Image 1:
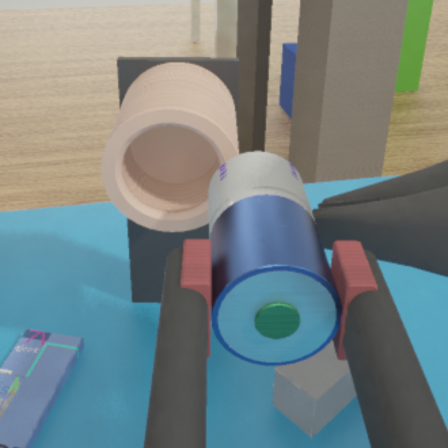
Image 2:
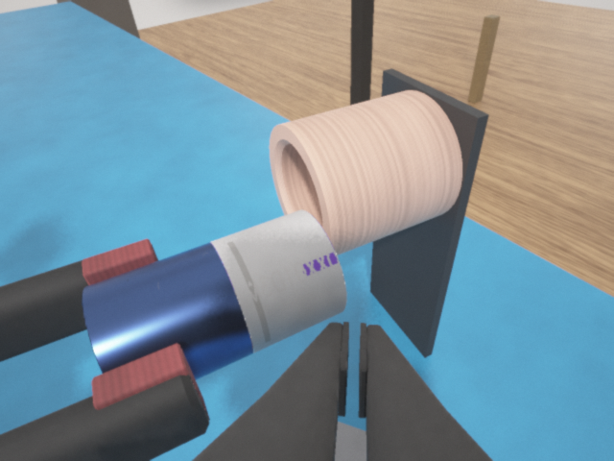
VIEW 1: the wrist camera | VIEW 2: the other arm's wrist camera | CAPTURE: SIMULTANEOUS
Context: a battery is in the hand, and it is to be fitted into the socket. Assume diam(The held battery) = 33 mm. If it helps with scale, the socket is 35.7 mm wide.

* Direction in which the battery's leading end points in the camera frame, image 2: [0.89, -0.34, 0.32]
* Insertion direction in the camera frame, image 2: [0.90, -0.32, 0.30]
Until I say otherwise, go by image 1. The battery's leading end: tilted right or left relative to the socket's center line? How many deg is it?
Left, 1.2°
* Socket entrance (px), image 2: [296, 195]
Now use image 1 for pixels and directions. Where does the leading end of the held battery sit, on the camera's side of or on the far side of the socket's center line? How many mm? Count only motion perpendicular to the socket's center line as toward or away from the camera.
Far side, 3.9 mm
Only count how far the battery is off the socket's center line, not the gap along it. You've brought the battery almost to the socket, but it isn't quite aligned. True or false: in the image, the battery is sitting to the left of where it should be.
False
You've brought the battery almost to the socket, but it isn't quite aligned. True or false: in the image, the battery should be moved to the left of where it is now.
True
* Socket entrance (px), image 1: [170, 173]
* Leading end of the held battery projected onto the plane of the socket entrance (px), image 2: [338, 253]
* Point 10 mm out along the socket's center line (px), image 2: [270, 203]
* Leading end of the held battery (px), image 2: [319, 261]
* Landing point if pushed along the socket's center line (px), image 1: [254, 183]
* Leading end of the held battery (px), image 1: [255, 193]
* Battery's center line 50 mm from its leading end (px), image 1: [271, 289]
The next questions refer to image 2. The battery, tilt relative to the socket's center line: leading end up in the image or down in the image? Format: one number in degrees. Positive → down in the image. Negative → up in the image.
-0.8
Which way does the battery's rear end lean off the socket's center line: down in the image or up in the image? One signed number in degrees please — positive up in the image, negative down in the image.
-0.8
